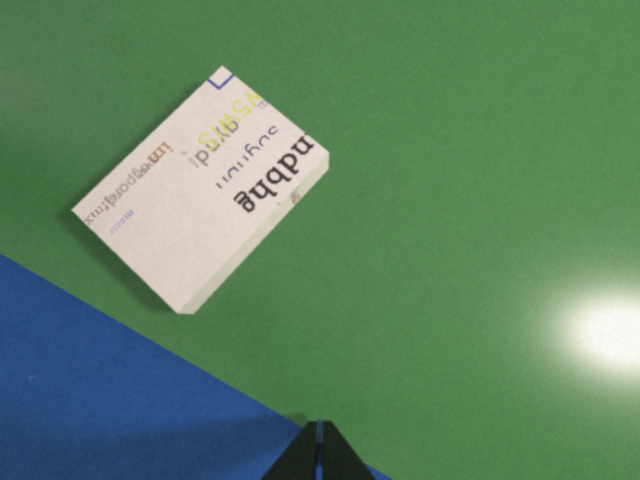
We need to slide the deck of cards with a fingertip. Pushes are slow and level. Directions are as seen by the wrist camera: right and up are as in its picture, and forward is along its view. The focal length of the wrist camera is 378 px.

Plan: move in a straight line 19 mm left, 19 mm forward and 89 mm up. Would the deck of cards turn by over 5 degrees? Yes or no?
Yes
